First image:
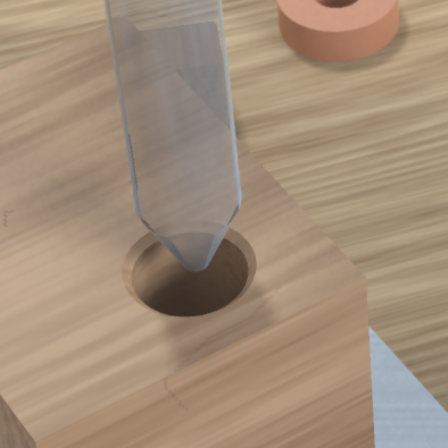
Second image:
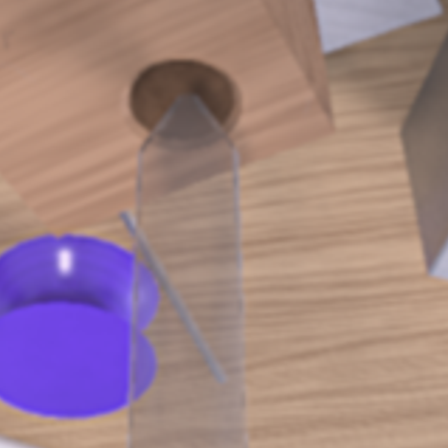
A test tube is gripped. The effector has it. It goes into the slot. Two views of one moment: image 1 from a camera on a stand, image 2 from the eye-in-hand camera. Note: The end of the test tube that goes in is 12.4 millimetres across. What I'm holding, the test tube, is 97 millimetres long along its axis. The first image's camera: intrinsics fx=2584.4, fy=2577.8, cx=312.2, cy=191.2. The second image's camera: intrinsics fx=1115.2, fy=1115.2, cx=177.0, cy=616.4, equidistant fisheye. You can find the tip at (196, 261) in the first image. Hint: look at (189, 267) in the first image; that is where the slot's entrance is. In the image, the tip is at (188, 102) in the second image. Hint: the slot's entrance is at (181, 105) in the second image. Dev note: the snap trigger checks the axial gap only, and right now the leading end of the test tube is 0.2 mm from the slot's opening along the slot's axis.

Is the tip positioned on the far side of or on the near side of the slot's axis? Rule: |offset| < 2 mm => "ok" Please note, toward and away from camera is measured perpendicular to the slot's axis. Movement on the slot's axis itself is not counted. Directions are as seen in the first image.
ok
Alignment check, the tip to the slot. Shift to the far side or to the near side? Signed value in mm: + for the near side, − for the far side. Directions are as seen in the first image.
0.6
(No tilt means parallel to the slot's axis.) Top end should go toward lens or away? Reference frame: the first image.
away
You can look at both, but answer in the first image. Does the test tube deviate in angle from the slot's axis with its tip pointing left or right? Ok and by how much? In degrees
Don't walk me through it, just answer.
0°
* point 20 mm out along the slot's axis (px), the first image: (174, 145)
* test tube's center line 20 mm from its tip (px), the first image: (181, 147)
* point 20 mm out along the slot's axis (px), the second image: (181, 205)
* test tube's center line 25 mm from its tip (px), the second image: (188, 241)
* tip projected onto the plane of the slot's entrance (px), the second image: (188, 101)
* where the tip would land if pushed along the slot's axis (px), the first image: (196, 263)
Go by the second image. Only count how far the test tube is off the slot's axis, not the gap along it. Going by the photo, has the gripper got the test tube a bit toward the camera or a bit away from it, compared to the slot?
A bit toward the camera, 0.6 mm.
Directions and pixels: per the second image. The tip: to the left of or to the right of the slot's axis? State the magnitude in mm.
0.9 mm right
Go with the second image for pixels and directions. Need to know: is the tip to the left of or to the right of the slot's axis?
right
